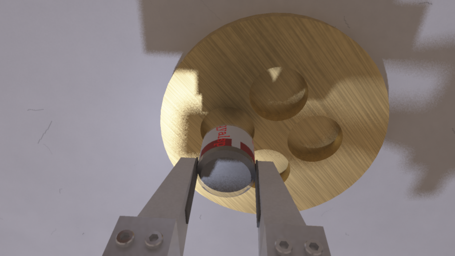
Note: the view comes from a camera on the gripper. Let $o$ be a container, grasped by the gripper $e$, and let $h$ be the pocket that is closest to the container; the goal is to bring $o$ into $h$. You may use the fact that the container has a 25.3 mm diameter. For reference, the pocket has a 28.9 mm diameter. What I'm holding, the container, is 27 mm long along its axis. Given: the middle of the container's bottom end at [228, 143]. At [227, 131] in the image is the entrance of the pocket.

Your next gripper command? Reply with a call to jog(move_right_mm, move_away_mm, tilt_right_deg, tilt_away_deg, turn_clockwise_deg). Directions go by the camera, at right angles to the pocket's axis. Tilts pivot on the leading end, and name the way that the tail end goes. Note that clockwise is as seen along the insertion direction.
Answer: jog(-1.0, 0.0, 0, 0, 0)
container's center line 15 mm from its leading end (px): [226, 161]
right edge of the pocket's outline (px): [254, 133]
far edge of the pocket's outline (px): [225, 153]
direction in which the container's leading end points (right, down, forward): [0.04, -0.49, 0.87]
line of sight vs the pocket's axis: 30°
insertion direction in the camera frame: [0.05, -0.49, 0.87]
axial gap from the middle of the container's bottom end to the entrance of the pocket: 12 mm
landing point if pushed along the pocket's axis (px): [229, 131]
